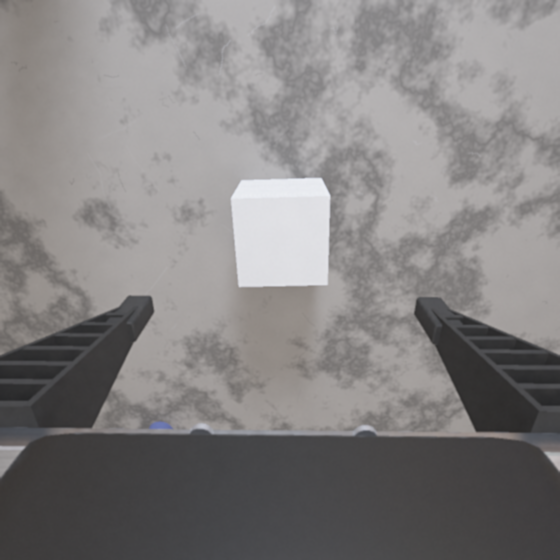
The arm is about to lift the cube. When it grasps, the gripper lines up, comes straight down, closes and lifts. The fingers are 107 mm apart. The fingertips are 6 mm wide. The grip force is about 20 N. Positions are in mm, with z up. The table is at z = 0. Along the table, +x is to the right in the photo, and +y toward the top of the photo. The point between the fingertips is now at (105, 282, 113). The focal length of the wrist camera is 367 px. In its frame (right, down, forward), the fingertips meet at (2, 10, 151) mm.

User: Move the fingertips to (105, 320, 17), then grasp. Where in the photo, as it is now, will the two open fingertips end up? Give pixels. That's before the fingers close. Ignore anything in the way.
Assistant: (195, 171) and (373, 171)

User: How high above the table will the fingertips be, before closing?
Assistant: 17 mm

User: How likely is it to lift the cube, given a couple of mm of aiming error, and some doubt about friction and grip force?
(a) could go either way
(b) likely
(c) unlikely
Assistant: a

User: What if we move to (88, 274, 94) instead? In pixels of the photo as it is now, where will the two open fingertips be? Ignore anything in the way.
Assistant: (133, 297) and (361, 299)

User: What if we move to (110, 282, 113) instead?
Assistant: (165, 303) and (425, 305)

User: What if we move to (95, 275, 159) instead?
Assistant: (76, 394) and (425, 397)

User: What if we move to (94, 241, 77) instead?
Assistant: (164, 336) and (360, 337)
